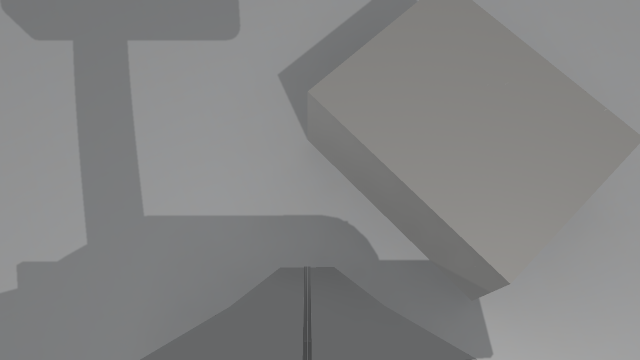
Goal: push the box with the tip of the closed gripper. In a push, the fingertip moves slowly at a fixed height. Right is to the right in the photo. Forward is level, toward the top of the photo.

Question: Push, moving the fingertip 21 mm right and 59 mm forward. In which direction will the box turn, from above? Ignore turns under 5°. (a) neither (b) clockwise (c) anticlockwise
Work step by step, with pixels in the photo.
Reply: The push goes from (307, 289) to (375, 98).
In the photo, it goes mostly up.
The center of mass is at (458, 139). Projected to the push's height, it's at (452, 148).
The push's line passes left of the center of mass.
Pushing up, left of the center of mass, turns it clockwise.
Answer: b

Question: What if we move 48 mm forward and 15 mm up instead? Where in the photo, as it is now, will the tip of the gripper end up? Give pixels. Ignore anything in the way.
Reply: (308, 107)

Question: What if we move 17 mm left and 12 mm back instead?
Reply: (244, 333)

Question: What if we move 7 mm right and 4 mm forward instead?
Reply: (334, 276)

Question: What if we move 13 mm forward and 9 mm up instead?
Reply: (307, 236)
